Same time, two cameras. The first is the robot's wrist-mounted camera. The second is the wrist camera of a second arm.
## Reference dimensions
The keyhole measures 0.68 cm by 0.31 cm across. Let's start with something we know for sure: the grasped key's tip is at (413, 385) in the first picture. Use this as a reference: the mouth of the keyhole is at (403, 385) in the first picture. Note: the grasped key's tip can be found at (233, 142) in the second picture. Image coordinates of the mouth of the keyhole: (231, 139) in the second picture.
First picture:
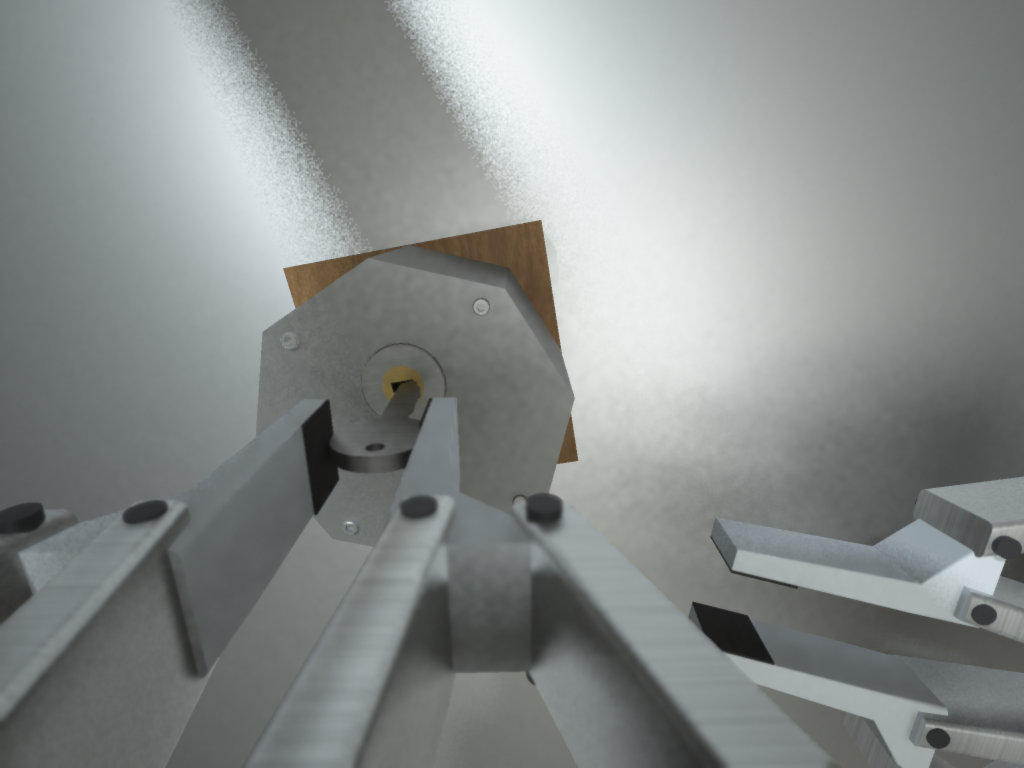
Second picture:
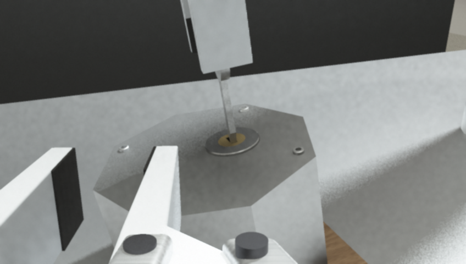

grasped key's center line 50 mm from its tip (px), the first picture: (372, 461)
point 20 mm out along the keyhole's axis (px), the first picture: (386, 410)
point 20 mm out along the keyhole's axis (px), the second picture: (223, 98)
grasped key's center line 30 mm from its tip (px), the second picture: (222, 79)
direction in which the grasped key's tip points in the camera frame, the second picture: [0.15, 0.87, 0.47]
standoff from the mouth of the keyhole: 0 mm
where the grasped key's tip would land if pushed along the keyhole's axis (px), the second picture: (233, 142)
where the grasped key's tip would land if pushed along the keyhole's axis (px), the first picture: (413, 385)
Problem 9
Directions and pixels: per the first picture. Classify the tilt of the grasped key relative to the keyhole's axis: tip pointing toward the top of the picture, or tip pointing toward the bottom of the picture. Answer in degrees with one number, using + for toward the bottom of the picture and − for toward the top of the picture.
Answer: +1
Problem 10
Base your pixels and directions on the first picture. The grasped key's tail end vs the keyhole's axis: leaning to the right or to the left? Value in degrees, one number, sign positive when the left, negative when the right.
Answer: -2
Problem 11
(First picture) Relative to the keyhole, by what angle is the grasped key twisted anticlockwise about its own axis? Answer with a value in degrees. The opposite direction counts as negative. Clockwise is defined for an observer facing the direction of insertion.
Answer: -10
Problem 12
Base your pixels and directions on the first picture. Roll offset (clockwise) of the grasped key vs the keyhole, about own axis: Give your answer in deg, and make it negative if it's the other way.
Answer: +10
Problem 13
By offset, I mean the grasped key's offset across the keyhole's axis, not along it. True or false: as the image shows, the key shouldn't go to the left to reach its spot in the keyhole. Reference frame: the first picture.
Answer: False
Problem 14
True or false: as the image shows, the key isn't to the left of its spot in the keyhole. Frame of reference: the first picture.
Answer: True
